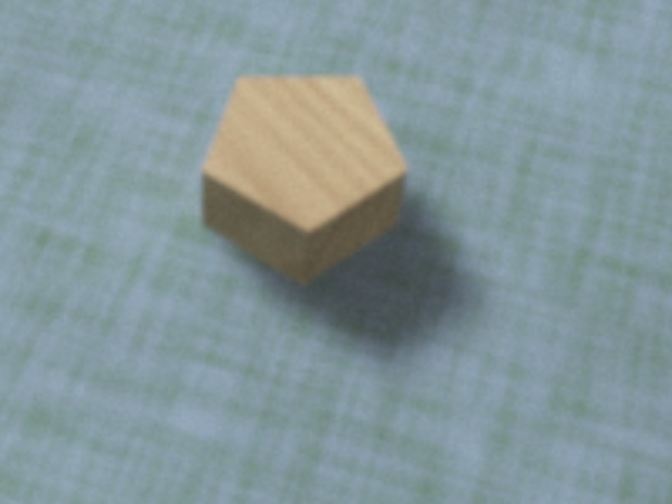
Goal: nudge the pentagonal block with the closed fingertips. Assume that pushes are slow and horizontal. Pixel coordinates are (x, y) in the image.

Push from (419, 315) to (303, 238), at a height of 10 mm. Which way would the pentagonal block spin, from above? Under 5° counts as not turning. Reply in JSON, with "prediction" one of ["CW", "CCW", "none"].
{"prediction": "CW"}
